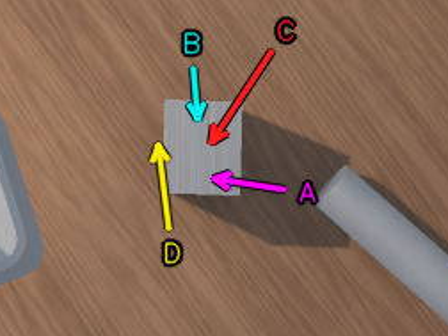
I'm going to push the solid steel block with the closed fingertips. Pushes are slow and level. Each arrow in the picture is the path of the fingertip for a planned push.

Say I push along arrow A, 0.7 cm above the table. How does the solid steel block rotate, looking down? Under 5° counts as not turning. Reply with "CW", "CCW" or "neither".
CW
